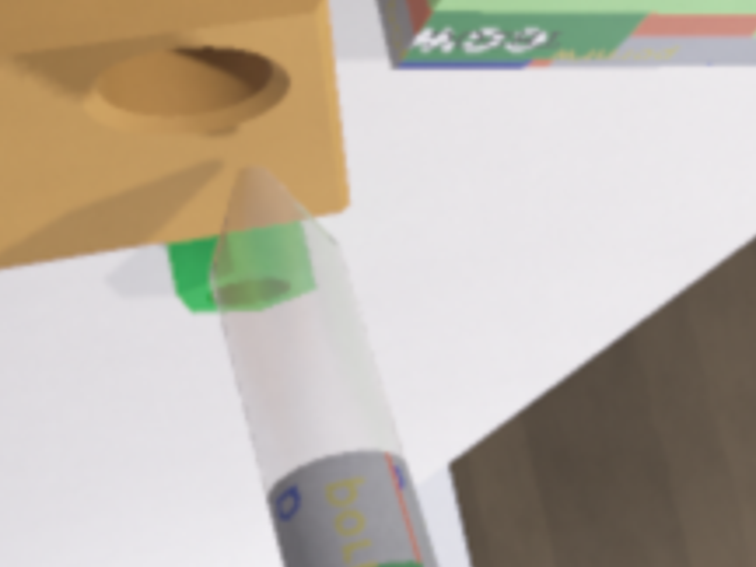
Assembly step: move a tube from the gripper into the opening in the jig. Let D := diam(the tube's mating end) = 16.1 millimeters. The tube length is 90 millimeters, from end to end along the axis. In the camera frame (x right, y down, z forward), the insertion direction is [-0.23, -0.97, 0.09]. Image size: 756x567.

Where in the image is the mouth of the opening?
(189, 93)

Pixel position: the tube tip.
(252, 176)

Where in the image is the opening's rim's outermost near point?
(179, 55)

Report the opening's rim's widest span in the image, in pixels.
178

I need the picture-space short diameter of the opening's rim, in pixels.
74

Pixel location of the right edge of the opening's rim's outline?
(275, 82)

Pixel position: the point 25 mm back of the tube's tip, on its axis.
(298, 341)

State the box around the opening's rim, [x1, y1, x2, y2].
[98, 53, 275, 129]

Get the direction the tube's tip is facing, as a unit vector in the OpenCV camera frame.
[-0.33, -0.87, 0.37]

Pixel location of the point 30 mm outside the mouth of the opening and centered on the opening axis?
(242, 349)

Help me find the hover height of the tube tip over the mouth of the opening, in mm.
4.5

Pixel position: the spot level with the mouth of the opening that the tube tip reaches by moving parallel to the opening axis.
(244, 142)

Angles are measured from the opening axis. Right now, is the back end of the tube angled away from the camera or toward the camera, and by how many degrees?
Toward the camera, 18 degrees

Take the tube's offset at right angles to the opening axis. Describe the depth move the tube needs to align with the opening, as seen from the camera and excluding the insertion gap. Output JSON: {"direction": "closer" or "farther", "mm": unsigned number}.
{"direction": "closer", "mm": 16.0}

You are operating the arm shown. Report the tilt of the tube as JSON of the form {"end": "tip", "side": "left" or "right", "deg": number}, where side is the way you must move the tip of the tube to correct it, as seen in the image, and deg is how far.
{"end": "tip", "side": "right", "deg": 3}
